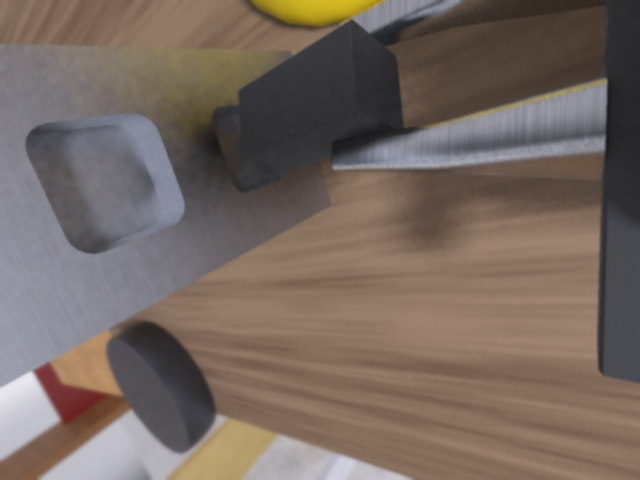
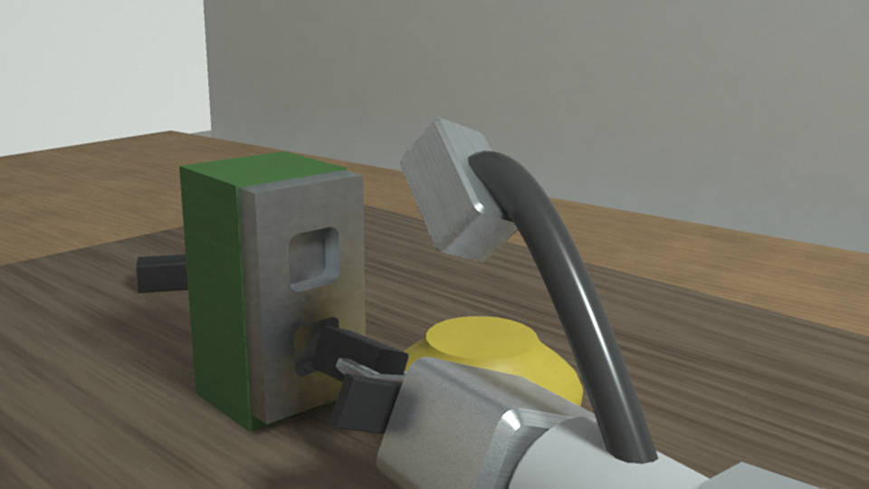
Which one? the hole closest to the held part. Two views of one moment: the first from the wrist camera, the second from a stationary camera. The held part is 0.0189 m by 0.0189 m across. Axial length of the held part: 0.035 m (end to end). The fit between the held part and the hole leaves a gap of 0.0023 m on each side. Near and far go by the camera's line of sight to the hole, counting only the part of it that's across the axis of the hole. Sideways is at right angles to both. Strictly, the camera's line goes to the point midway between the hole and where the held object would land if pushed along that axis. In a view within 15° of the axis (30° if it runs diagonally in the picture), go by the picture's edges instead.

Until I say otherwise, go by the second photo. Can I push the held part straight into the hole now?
No. Swing the held part's back end 3° toward the bottom of the picture and 4° nearer to the camera, pivoting on its tip. Turn it 24° anticlockwise, as seen from its back end. Move the held part 2 mm toward the bottom of the picture and 2 mm nearer to the camera. Then push it straight in.
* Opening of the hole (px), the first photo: x=254, y=145
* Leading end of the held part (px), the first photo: x=267, y=131
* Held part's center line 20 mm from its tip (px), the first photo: x=323, y=105
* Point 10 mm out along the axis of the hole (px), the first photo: x=279, y=138
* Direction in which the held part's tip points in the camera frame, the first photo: [-0.76, 0.13, 0.64]
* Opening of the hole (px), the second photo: x=317, y=346
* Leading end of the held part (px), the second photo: x=331, y=348
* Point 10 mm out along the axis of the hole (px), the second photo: x=330, y=353
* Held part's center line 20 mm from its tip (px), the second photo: x=363, y=362
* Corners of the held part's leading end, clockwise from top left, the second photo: x=322, y=325, x=353, y=330, x=341, y=372, x=309, y=367
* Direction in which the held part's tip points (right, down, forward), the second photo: [-0.72, -0.20, 0.66]
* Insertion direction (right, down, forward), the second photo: [-0.66, -0.22, 0.72]
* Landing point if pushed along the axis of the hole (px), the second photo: x=322, y=343
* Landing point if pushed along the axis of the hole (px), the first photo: x=250, y=136
